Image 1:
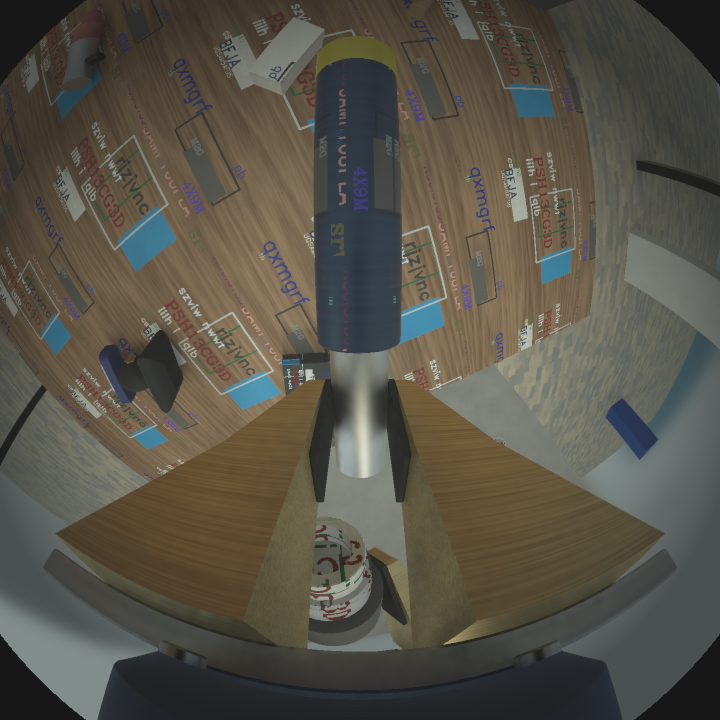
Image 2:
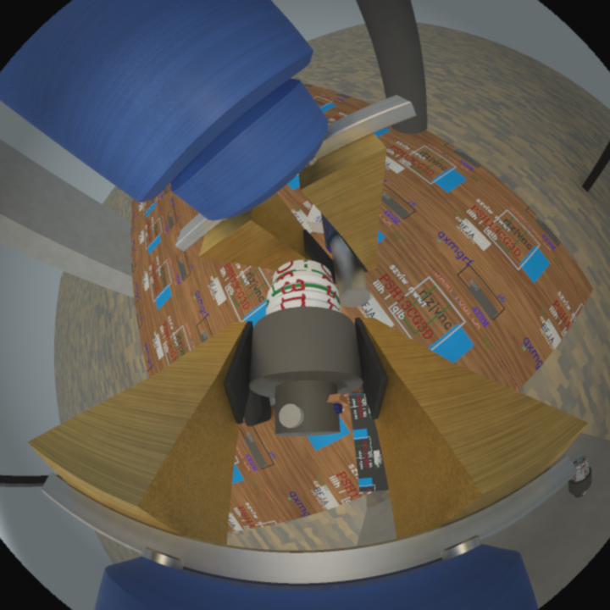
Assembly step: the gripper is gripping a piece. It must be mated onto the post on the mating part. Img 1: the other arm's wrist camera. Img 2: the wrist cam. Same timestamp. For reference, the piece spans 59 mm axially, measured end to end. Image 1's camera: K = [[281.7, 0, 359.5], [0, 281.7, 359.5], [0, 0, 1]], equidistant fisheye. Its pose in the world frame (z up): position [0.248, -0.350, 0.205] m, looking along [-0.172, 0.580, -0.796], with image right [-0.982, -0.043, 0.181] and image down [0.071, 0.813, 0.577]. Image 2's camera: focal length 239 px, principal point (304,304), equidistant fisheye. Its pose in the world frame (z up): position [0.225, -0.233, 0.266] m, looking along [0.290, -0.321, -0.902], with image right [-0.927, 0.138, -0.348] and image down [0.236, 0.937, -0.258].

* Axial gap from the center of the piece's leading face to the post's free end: 5.5 mm
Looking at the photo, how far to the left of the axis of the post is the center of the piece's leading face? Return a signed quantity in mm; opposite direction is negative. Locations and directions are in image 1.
13.9
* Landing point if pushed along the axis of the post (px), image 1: (317,537)
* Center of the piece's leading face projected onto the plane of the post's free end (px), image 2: (302,270)
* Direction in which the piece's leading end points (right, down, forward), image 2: [-0.03, -0.82, 0.57]
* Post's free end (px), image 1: (360,461)
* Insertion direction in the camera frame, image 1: [-0.01, -0.95, -0.33]
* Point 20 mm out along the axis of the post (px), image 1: (361,501)
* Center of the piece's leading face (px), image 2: (302,280)
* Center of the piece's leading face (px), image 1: (320,548)
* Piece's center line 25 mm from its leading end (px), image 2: (304,335)
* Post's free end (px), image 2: (354,298)
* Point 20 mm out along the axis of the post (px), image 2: (361,333)
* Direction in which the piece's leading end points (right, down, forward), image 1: [-0.01, -0.95, -0.33]
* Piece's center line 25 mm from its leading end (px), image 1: (328,586)
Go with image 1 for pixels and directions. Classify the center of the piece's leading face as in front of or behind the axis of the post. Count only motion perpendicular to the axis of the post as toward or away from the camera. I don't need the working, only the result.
In front
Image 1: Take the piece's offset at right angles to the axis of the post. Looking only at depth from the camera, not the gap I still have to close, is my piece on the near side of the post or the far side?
It's on the near side.
